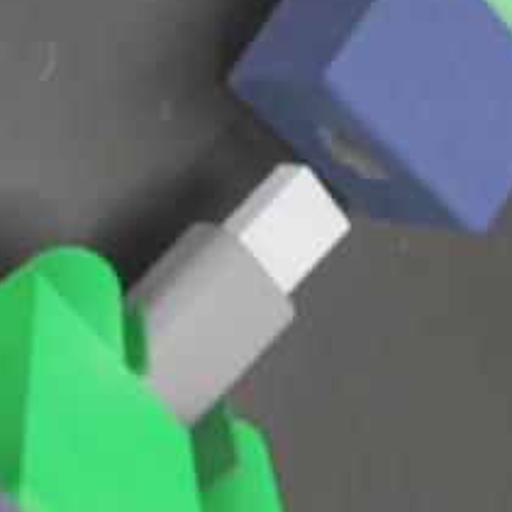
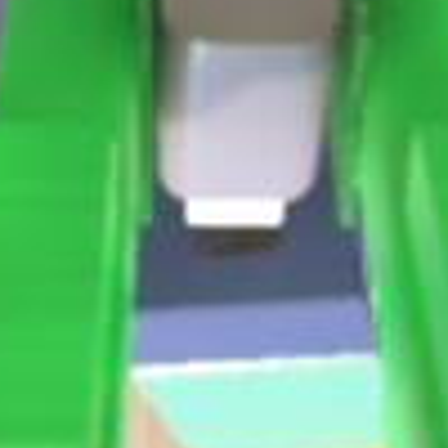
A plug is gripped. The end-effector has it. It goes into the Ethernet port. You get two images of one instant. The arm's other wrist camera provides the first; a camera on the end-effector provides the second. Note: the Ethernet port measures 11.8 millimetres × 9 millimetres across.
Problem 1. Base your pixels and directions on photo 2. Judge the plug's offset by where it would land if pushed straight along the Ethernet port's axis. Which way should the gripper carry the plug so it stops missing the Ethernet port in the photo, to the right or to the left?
It should carry it to the left.

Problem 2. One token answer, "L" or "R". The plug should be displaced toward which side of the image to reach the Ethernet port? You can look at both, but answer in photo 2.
L

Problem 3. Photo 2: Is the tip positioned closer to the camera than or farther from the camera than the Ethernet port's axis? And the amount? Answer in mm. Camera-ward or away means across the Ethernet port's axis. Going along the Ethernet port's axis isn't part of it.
Farther, 1 mm
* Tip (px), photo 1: x=315, y=194
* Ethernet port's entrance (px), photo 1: x=352, y=153
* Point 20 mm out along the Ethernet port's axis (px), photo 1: x=275, y=267
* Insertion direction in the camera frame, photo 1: [0.57, -0.82, 0.04]
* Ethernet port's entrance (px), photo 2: x=237, y=230
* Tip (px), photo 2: x=232, y=199
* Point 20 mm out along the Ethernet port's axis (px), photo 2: x=214, y=171
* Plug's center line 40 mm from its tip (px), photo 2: x=244, y=51
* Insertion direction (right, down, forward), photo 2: [0.14, 0.50, 0.86]
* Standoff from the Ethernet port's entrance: 8 mm
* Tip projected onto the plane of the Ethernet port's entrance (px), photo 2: x=240, y=221
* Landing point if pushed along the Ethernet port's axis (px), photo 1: x=345, y=151

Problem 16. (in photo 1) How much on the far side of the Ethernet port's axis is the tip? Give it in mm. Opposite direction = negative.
+1

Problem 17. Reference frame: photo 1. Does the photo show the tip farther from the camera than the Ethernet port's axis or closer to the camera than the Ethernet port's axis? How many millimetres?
Farther, 1 mm
